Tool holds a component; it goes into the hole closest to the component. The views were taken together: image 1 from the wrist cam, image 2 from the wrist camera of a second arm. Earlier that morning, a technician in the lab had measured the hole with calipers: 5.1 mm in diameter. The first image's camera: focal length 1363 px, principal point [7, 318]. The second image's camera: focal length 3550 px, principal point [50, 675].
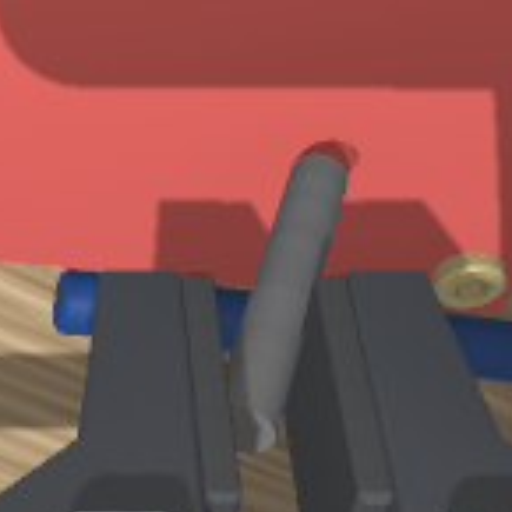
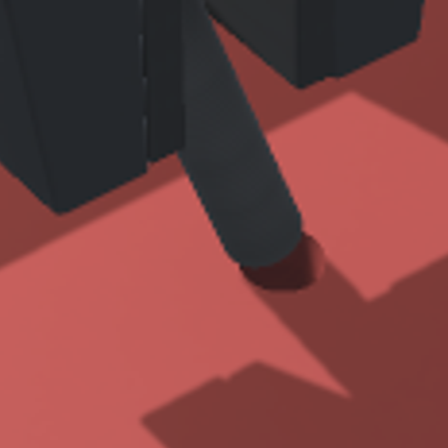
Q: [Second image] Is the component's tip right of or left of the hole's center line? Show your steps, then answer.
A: Tip at [262, 233], hole at [281, 259]
Gap along the axis ≈ 2.3 mm
Pushed straight in, it lands at [260, 261]
Its miss has a component of 21.0 px left
Scale that way ≈ 17.53 px/mm
Offset = 21.0 / 17.53 = 1.2 mm
So: left
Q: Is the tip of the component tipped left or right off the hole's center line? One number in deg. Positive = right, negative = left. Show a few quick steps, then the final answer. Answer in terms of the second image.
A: Tip at [262, 233]
10 mm back along its center line: [211, 125]
If it were straight, that would be at [273, 107]
The difference has a component of 60.5 px left
At about 18.43 px/mm, that's 60.5 / 18.43 = 3.3 mm
Its rear end leans asin(3.3 / 10) = 19° that way, so its tip points right
So: 19
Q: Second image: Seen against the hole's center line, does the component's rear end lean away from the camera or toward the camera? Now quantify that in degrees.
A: 7° toward
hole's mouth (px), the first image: [327, 160]
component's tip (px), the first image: [319, 177]
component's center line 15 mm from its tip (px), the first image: [281, 301]
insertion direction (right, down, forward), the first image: [0.01, -0.81, 0.58]
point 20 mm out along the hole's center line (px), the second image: [306, 1]
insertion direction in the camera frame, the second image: [-0.01, 0.58, 0.81]
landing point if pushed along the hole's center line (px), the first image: [315, 156]
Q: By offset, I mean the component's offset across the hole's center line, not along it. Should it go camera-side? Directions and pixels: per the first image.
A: No.
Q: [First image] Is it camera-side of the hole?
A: Yes.
